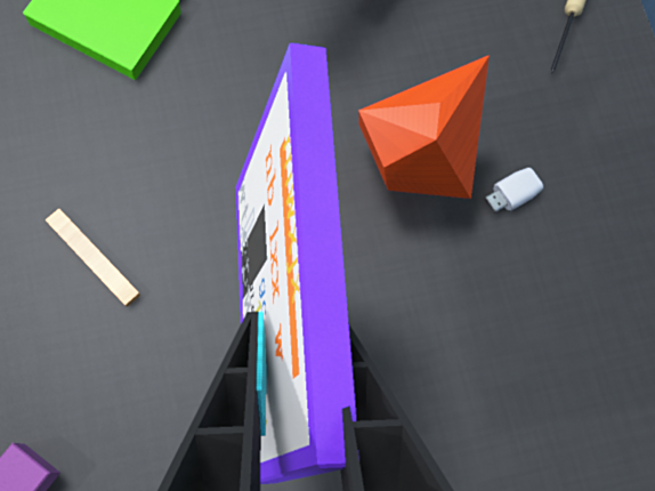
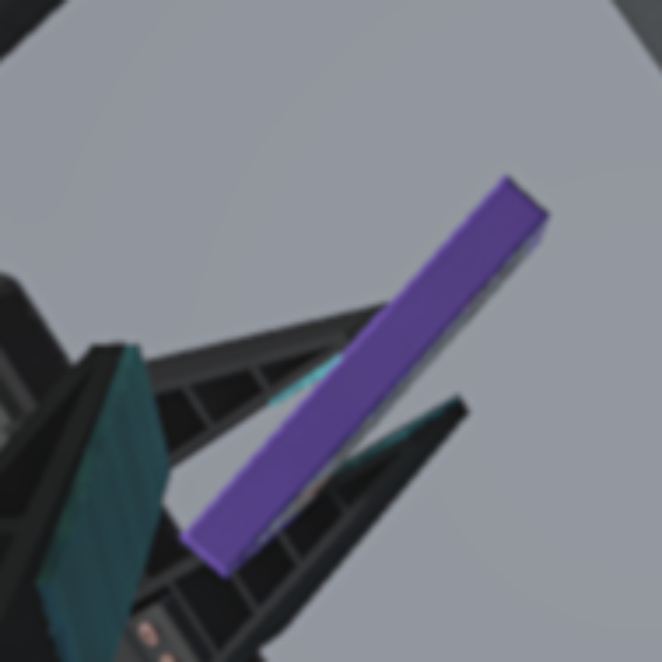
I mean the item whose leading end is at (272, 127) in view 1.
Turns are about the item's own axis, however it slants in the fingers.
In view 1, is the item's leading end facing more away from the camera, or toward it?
Away

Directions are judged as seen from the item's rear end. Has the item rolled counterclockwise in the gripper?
No

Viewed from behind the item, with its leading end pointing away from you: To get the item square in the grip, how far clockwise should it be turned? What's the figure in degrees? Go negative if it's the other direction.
-16.1
